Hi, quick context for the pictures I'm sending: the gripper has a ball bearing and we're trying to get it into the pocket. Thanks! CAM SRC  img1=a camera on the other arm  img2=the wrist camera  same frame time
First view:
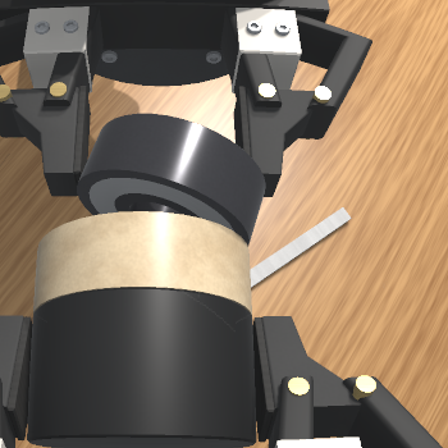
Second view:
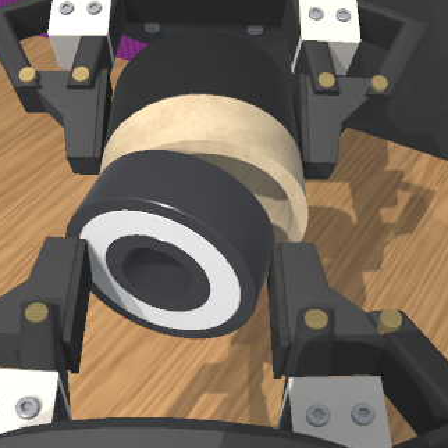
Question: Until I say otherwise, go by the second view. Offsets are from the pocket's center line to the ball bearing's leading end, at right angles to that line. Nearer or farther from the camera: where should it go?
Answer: farther

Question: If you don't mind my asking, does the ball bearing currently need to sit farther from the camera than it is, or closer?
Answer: farther

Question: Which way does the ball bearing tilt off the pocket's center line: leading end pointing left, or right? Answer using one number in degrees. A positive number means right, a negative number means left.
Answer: 18.5
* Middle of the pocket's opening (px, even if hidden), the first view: (143, 256)
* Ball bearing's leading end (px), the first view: (161, 219)
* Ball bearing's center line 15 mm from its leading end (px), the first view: (180, 168)
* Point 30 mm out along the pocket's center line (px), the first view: (144, 153)
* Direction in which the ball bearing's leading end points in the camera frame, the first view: [-0.32, 0.90, -0.29]
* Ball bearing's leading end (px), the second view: (181, 226)
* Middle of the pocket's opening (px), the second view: (201, 221)
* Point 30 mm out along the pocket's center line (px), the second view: (199, 323)
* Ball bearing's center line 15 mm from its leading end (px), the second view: (158, 273)
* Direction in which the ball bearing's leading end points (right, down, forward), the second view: [0.32, -0.66, 0.68]
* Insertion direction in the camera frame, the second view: [0.00, -0.72, 0.70]
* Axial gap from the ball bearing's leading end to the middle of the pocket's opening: 7 mm
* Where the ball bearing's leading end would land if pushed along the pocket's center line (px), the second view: (182, 203)
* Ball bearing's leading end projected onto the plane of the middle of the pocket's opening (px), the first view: (161, 247)
